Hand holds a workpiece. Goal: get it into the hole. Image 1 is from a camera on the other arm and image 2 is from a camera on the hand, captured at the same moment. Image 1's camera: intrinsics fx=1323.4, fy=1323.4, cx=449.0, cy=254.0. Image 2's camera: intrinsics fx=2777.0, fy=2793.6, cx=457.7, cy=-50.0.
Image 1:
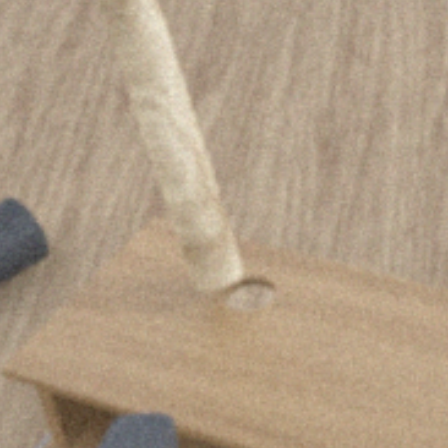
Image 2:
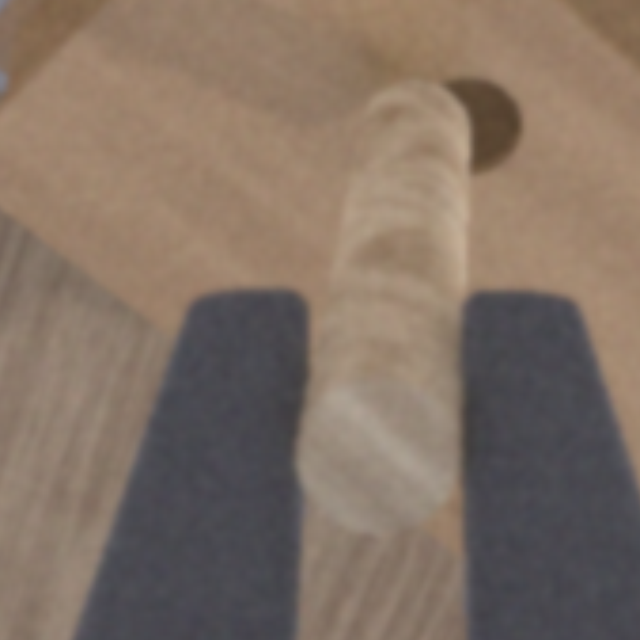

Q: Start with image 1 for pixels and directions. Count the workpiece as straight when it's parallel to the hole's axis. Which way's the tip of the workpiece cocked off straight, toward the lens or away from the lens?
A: Toward

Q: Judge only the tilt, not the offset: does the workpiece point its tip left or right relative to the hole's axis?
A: right

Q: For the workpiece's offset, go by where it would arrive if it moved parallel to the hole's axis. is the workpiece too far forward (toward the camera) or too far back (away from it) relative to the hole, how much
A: too far back, 1.2 mm

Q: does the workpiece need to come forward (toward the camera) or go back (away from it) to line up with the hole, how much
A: forward, 1.2 mm
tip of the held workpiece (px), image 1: (218, 278)
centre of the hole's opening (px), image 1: (249, 294)
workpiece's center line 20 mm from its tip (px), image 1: (183, 169)
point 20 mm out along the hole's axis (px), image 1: (230, 198)
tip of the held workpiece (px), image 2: (415, 134)
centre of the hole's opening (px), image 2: (467, 127)
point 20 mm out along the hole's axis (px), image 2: (485, 259)
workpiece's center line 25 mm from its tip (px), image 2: (405, 216)
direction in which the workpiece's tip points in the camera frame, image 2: [0.01, -0.16, 0.99]
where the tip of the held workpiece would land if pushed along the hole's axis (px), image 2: (412, 111)
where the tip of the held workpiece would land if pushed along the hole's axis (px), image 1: (222, 295)
